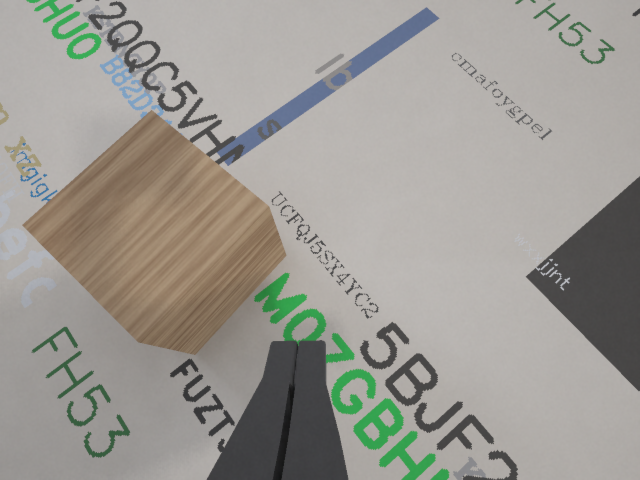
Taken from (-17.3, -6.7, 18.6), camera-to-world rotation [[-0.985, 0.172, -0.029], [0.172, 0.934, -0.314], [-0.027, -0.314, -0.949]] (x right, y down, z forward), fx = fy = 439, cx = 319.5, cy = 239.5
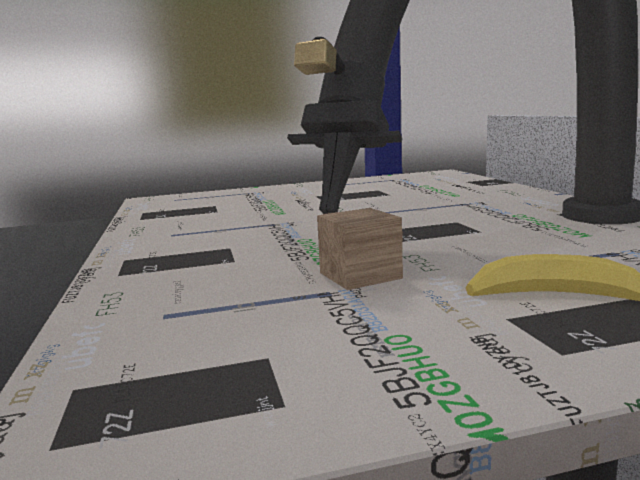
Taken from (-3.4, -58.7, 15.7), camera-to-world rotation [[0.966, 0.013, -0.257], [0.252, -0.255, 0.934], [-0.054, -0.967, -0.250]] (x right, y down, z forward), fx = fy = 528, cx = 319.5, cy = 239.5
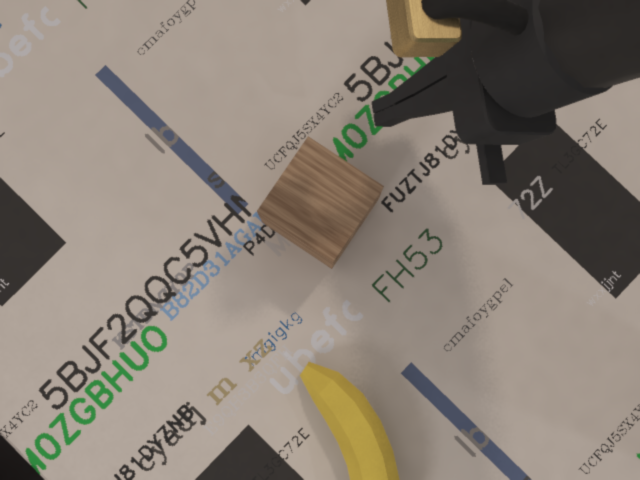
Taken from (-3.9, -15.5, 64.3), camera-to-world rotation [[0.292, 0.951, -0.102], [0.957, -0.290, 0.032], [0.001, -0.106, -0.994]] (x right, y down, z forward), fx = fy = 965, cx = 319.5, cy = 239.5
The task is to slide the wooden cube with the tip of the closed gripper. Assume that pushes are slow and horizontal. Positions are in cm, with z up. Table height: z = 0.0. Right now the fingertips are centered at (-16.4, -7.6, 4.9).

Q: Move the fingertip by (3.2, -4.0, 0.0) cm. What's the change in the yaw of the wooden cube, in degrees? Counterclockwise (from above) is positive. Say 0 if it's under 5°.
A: 0

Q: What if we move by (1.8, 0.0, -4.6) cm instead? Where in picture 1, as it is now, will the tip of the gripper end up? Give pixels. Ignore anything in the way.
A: (262, 374)

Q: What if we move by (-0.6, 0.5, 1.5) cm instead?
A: (319, 373)

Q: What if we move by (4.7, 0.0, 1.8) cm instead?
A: (115, 389)

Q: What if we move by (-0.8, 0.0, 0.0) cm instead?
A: (326, 355)
